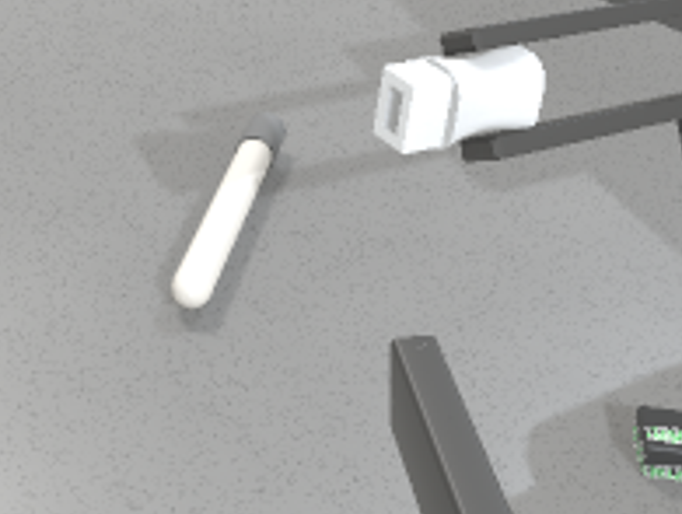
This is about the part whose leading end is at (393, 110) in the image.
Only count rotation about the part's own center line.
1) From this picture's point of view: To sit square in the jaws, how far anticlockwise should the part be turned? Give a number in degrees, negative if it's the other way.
+30
